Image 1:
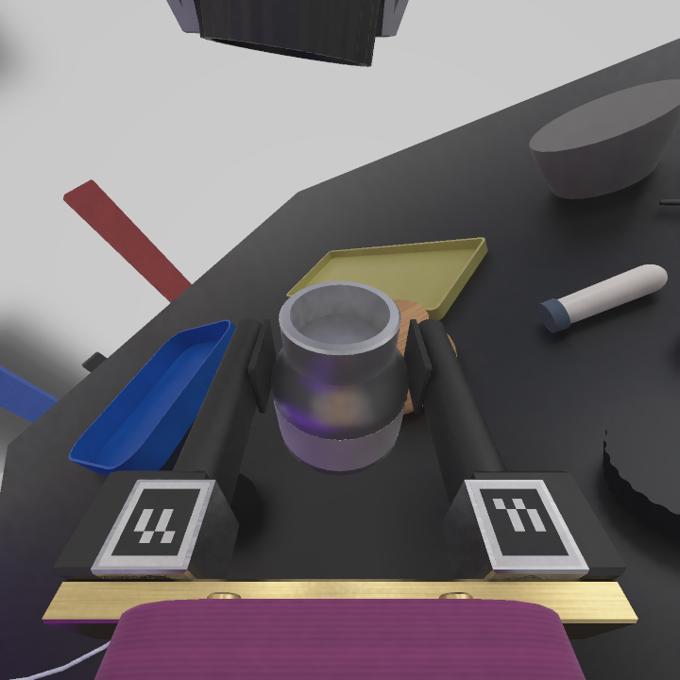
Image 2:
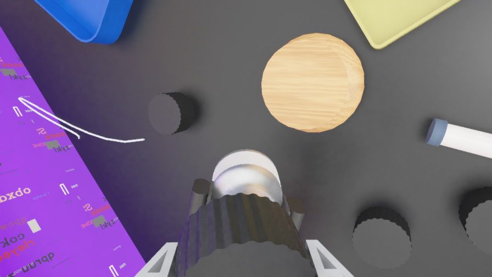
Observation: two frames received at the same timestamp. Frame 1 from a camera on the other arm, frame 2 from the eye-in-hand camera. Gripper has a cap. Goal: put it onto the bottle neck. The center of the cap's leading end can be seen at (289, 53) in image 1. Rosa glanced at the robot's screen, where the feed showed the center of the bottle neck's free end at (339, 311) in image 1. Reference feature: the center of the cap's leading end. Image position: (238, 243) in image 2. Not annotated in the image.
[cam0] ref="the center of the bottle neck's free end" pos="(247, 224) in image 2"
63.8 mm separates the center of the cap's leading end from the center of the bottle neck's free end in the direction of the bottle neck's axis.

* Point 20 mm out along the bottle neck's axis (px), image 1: (339, 254)
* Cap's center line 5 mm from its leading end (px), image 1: (290, 28)
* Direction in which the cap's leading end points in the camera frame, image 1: [-0.12, 0.76, 0.64]
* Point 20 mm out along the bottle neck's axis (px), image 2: (248, 246)
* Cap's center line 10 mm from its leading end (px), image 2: (241, 262)
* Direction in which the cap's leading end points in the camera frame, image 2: [-0.14, -0.37, 0.92]
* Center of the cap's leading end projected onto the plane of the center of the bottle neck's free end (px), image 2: (238, 169)
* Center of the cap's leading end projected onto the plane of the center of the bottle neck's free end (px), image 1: (306, 259)
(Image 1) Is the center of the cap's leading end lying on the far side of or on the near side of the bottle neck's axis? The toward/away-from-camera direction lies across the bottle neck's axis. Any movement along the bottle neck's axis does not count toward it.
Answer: Far side
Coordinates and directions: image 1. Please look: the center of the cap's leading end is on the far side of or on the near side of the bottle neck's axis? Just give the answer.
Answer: Far side
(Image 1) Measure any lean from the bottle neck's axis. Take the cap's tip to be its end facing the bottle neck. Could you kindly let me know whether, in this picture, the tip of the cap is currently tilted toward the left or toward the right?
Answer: The tip is tilted toward the left.
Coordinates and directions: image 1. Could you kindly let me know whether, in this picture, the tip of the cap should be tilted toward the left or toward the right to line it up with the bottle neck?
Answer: The tip should be tilted toward the right.
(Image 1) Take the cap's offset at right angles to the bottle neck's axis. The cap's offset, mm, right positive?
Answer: -12 mm
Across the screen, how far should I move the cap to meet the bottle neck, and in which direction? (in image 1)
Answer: 12 mm to the right
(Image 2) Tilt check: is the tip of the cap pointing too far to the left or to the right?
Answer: left
